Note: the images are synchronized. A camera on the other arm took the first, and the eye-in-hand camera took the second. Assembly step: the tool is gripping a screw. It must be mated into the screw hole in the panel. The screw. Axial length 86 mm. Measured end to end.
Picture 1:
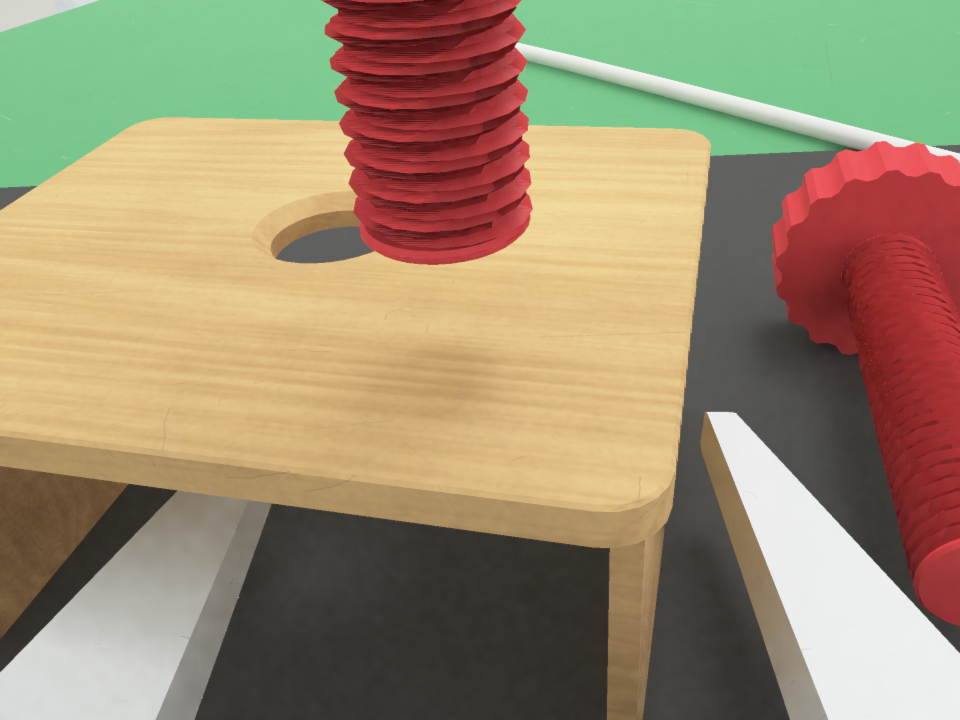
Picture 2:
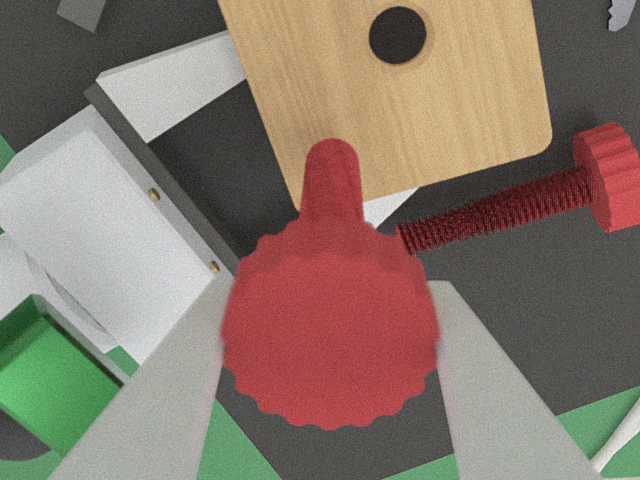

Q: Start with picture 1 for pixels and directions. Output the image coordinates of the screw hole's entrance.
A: (332, 224)

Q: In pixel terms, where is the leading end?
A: (445, 225)

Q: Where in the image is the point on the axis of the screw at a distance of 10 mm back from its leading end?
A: (434, 118)

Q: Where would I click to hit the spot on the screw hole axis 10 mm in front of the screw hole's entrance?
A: (318, 152)

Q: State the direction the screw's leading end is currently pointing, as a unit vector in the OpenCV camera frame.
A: [0.07, 0.82, 0.57]

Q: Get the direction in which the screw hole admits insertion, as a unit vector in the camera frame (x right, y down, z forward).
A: [0.07, 0.82, 0.57]

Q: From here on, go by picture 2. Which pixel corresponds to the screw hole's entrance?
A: (398, 38)

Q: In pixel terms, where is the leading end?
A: (332, 162)

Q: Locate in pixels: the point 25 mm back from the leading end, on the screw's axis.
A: (331, 198)

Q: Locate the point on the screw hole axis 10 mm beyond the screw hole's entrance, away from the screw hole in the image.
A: (401, 45)

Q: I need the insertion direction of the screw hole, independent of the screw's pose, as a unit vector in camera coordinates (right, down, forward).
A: [0.02, -0.48, 0.88]

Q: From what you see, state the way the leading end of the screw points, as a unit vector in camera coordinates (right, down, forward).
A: [0.02, -0.48, 0.88]

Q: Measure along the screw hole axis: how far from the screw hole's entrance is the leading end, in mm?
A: 14.9 mm

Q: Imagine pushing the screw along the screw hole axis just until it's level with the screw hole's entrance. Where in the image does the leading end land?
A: (332, 144)

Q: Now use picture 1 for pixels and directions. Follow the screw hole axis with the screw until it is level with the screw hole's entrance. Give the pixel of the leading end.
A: (459, 360)

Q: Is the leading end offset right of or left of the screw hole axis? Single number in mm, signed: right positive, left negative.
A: 11.9

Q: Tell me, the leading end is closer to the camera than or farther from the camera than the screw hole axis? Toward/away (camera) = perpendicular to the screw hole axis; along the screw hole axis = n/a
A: closer

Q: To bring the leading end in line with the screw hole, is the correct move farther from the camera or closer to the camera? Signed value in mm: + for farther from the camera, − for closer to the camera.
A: 35.2

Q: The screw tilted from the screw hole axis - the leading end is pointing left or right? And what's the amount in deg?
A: 0.0 degrees
